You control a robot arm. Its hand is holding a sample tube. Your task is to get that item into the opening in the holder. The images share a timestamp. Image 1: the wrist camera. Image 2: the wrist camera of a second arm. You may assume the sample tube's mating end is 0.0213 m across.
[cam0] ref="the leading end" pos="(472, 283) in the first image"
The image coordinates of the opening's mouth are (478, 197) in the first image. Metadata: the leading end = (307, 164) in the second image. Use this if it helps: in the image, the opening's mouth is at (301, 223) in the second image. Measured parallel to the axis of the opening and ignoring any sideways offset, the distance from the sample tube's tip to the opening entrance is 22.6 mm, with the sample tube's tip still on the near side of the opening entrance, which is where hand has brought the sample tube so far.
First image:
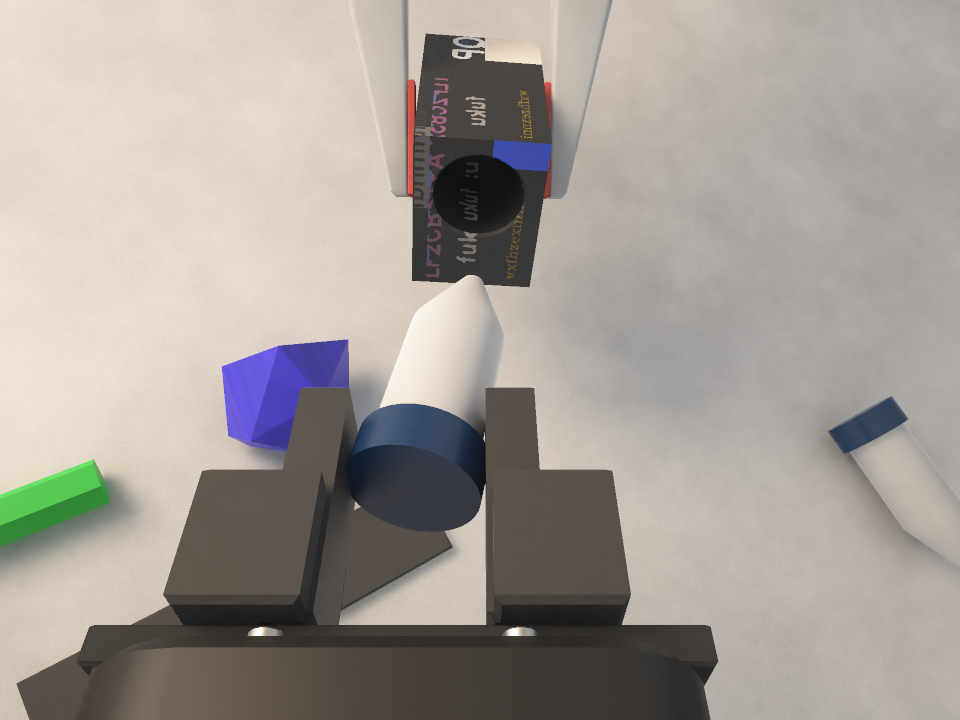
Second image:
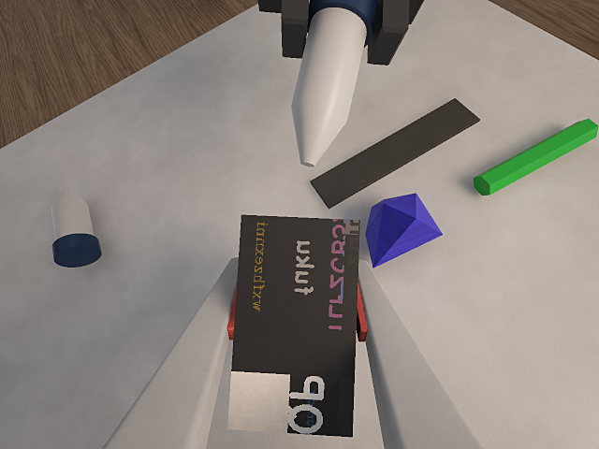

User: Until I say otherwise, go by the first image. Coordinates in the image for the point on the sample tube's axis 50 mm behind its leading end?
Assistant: (426, 441)

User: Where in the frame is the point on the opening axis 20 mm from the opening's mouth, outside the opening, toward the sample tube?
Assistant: (478, 246)

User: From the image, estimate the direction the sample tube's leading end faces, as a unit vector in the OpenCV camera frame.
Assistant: [0.17, -0.68, 0.71]

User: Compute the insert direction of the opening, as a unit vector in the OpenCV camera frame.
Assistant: [0.00, -0.72, 0.69]

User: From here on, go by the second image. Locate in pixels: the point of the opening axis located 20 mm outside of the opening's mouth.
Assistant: (304, 163)

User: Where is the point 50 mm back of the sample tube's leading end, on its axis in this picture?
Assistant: (337, 35)

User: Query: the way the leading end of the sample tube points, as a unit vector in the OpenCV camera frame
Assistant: [-0.22, 0.97, -0.04]

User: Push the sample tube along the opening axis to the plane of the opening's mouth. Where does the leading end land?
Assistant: (304, 225)

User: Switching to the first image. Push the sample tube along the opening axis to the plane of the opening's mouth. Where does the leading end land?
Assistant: (473, 227)

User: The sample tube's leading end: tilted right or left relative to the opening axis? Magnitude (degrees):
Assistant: right, 10 deg

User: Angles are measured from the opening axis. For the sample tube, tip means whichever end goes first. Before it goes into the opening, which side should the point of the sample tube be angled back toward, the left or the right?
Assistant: It should be angled back toward the left.

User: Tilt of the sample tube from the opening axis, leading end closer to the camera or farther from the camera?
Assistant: farther

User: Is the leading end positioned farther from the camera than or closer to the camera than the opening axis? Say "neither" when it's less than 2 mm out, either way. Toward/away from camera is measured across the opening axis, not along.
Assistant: farther

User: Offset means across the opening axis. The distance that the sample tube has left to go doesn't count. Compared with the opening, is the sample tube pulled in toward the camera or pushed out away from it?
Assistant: Pushed out

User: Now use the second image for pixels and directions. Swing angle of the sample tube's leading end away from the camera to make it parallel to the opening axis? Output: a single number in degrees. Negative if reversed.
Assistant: -2

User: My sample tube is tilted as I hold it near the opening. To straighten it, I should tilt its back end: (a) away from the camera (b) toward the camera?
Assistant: a

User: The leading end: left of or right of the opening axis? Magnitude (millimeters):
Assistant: right, 1 mm

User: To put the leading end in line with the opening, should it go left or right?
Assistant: left
